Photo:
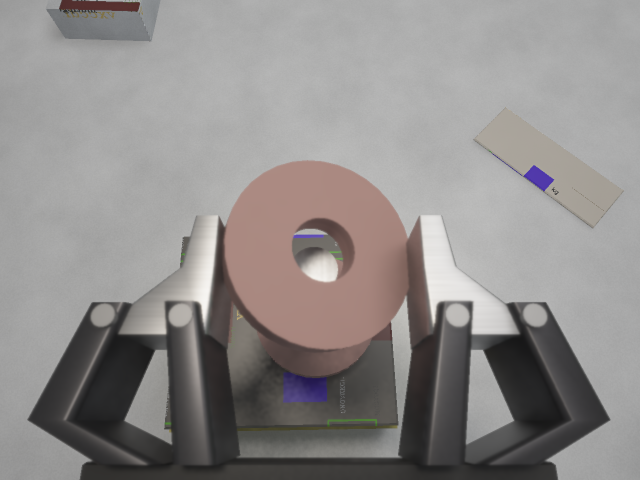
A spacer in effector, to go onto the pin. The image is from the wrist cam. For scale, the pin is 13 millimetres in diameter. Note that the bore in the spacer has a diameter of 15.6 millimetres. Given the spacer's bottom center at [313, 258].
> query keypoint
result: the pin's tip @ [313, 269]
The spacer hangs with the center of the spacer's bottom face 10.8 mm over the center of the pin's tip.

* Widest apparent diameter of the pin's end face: 48 px
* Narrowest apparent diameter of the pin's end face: 45 px
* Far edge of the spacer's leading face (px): [311, 175]
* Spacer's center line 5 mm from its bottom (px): [320, 252]
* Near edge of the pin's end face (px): [314, 292]
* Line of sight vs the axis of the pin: 18°
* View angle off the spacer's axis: 24°
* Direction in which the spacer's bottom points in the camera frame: [-0.32, 0.31, 0.89]
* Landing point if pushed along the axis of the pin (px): [314, 271]
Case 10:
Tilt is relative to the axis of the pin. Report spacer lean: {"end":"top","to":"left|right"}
{"end":"top","to":"right"}
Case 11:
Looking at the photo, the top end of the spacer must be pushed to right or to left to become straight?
left
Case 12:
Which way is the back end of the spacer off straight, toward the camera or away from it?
Toward the camera, by 3°.
